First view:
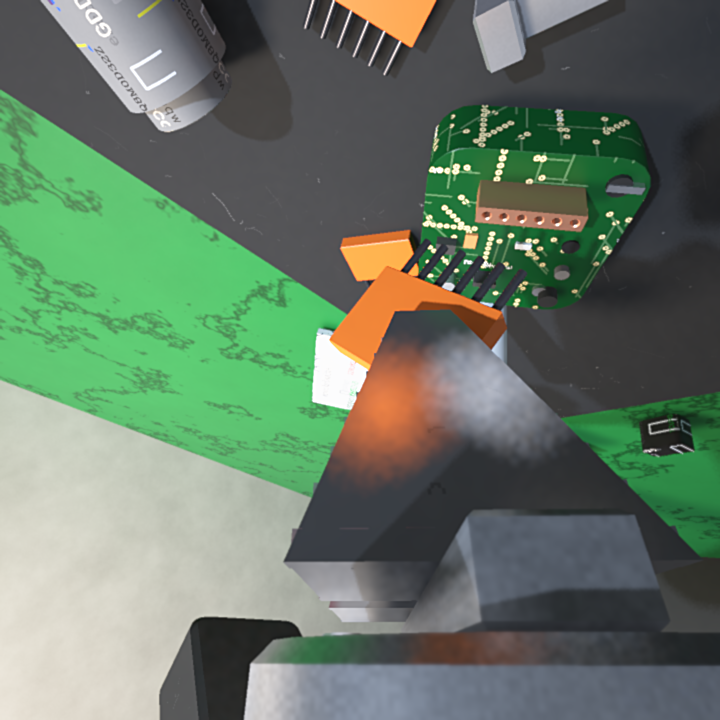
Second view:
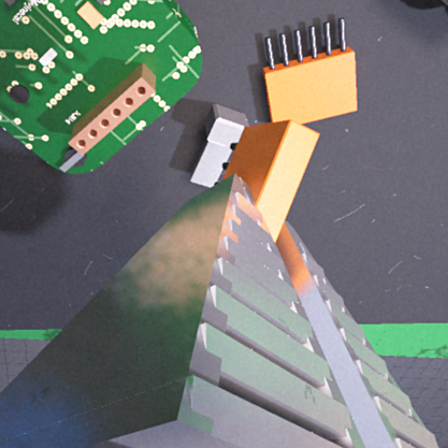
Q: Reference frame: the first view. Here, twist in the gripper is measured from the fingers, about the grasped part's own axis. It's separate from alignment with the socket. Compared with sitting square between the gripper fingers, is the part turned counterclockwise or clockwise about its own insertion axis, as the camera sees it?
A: Counterclockwise

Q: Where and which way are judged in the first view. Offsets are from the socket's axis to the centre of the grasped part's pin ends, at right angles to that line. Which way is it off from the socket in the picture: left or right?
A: Left

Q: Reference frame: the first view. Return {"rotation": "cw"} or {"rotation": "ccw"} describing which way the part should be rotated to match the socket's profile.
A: {"rotation": "cw"}

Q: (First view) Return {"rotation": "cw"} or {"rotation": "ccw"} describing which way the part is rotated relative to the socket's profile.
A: {"rotation": "ccw"}

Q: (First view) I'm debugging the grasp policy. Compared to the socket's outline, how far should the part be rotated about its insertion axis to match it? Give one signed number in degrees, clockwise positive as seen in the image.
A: 21°

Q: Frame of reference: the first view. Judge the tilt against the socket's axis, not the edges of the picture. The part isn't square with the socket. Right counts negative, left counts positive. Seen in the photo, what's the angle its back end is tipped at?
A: 31°

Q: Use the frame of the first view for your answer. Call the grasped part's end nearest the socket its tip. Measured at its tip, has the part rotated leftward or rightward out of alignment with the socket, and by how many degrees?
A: Rightward, 31°

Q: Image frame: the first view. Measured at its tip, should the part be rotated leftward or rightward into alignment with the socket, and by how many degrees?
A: Leftward, 31°

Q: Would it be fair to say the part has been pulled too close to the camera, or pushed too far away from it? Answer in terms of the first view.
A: pulled

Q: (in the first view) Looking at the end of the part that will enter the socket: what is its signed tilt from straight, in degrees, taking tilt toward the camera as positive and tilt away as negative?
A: 9°

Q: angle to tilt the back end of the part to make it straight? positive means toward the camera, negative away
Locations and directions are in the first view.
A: +9°
